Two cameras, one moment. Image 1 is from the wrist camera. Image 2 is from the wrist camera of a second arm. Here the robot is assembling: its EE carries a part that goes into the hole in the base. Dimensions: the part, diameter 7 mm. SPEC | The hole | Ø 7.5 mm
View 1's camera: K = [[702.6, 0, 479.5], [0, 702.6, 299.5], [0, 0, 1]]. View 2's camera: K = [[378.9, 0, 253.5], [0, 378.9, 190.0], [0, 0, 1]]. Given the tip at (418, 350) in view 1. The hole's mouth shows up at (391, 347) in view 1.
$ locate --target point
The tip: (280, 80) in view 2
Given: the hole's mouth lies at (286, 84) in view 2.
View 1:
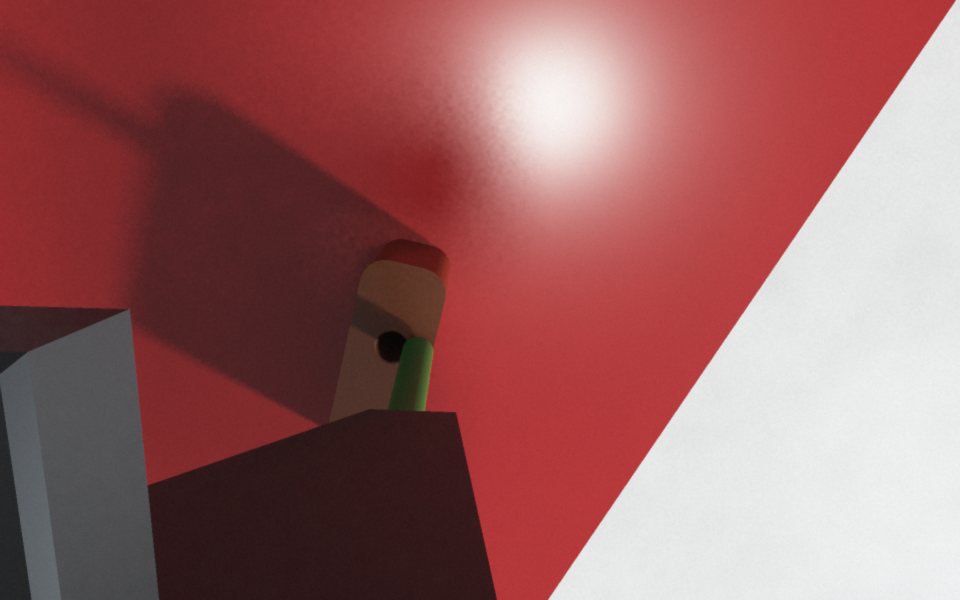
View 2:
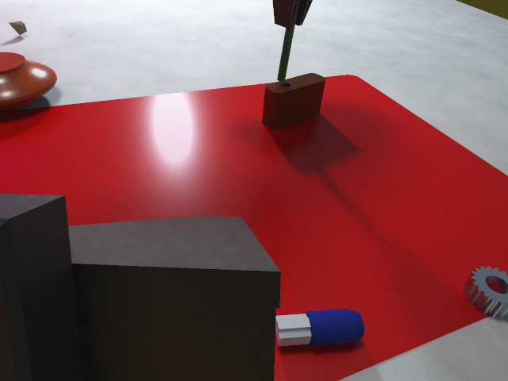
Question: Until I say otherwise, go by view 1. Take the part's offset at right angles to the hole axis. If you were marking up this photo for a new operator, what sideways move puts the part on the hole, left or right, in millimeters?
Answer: Left, 6.0 mm
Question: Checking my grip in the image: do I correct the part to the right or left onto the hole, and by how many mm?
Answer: Left, 6.0 mm
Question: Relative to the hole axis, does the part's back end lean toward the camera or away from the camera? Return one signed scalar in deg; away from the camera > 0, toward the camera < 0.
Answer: 6
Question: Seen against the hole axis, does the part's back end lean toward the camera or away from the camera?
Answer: away
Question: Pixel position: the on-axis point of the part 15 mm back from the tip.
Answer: (412, 378)
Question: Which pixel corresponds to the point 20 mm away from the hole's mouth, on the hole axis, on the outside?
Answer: (380, 375)
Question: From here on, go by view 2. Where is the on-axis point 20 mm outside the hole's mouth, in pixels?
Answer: (289, 62)
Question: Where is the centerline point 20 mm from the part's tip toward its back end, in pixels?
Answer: (285, 57)
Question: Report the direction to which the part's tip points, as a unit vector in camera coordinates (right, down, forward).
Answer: [-0.13, 0.83, 0.55]
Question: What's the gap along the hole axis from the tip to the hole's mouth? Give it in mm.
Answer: 2.2 mm
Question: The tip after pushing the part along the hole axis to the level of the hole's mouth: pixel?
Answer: (280, 82)
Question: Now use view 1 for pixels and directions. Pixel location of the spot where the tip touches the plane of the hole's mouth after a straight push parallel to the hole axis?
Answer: (418, 347)
